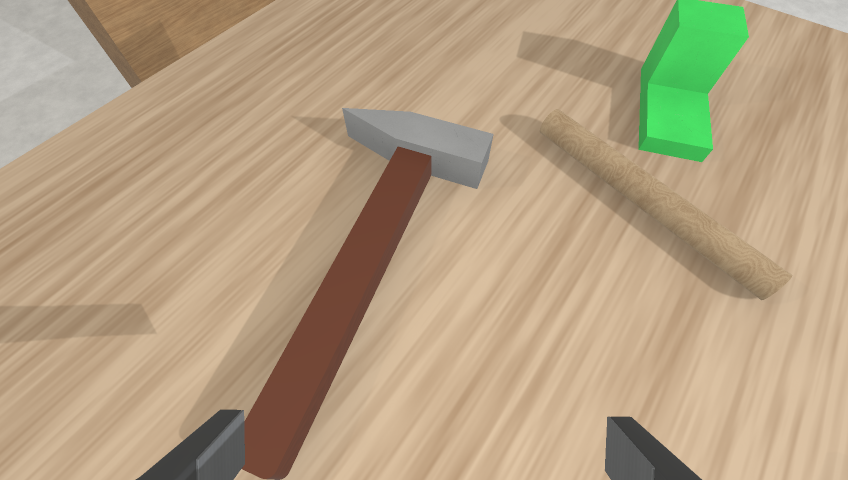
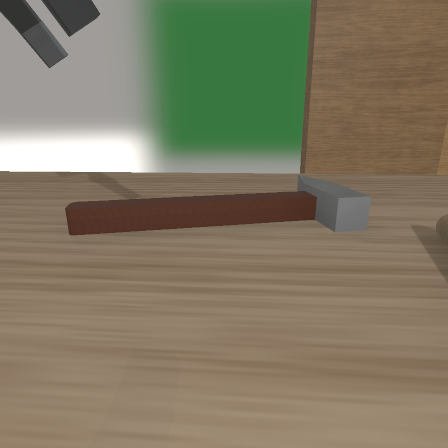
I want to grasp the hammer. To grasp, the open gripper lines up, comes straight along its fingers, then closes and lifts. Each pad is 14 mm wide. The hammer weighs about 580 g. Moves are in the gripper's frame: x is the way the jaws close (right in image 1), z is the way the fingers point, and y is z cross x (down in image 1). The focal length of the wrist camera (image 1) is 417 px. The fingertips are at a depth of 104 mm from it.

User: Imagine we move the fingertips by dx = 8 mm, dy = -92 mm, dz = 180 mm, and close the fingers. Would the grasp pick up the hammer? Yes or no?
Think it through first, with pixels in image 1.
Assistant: Open fingertips: [373, 156] and [509, 157]
Their height above the table: 26 mm
Way in: clear.
The fingers overlap it by 4 mm from their tips.
They meet a corner or a slope.
That's too steep for friction to hold.
Answer: No

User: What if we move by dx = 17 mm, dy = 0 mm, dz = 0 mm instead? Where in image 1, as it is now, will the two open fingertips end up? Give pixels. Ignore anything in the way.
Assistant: [314, 438] and [676, 444]
